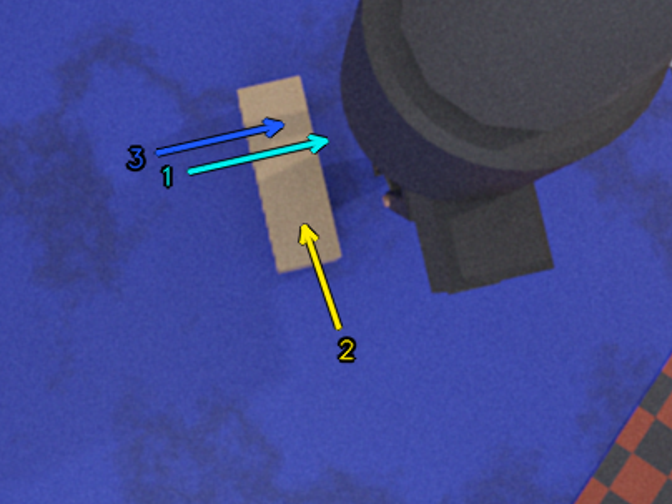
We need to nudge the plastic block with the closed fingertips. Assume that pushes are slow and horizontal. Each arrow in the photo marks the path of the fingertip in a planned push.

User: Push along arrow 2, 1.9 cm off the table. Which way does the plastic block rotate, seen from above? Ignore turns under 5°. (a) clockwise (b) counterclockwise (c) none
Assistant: c
